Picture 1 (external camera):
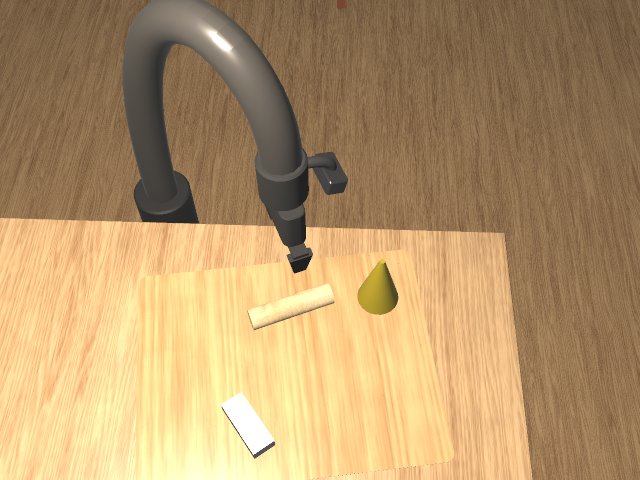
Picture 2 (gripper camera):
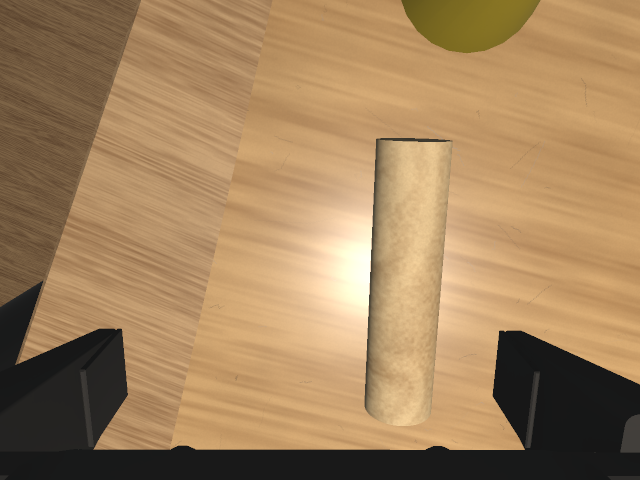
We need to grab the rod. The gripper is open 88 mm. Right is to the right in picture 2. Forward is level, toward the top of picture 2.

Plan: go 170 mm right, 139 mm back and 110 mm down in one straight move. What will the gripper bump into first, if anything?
The solid steel block
